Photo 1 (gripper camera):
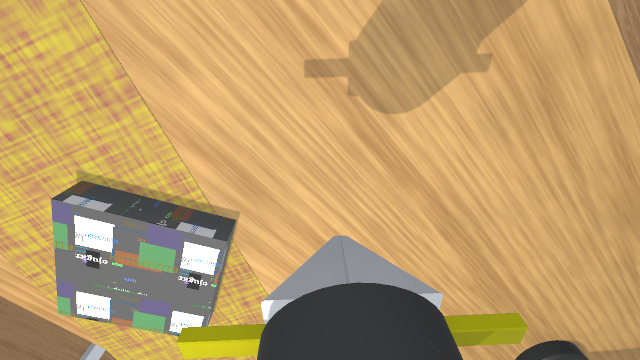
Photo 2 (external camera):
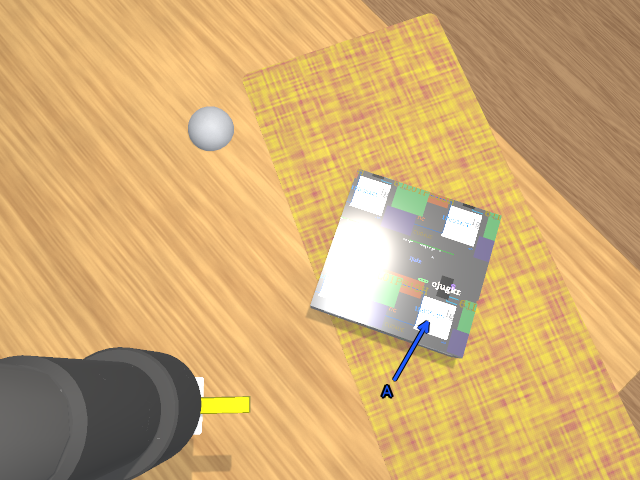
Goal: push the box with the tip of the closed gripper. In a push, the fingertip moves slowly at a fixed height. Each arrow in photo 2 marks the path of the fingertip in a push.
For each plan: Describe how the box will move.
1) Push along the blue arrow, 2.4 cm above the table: It slides, and turns counterclockwise by about 15° (seen from above).
